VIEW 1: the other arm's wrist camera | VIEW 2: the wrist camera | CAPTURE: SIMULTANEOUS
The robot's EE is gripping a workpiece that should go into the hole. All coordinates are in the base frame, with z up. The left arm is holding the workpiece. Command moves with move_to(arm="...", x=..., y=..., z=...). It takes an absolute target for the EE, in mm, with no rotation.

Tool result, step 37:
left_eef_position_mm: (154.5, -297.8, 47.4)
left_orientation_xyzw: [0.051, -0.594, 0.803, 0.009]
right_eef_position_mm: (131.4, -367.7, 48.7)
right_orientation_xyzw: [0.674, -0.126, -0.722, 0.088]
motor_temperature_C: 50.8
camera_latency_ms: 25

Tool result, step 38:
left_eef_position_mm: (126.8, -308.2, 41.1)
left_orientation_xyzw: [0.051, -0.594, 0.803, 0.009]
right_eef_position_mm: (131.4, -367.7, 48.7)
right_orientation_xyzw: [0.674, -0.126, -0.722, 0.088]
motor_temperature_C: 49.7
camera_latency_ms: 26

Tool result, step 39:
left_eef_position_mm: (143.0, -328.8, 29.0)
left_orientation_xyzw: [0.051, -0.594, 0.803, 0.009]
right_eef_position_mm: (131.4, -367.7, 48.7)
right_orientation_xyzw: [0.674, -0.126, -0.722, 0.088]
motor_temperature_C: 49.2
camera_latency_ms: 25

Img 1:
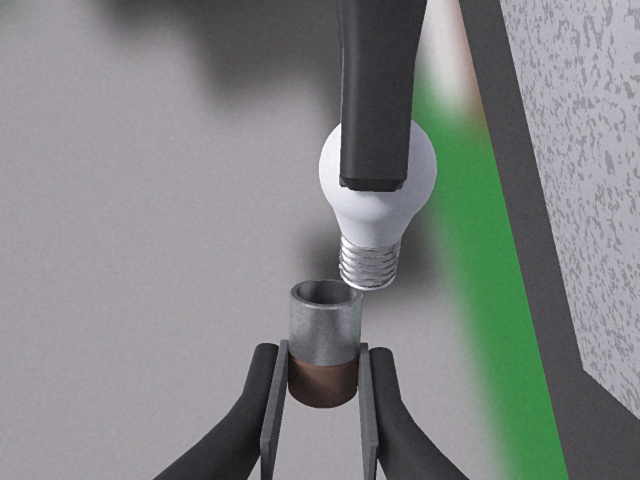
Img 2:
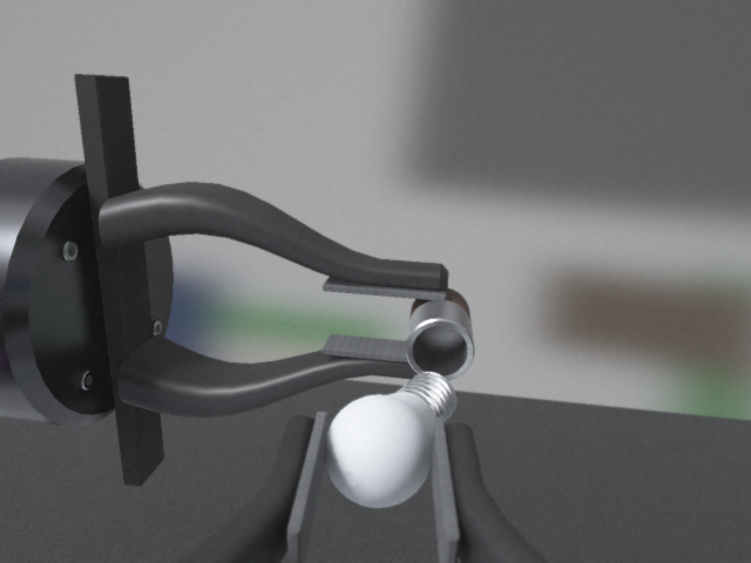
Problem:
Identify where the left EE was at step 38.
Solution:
(126.8, -308.2, 41.1)

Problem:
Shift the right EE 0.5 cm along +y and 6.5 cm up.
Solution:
move_to(arm="right", x=131.4, y=-362.7, z=113.7)
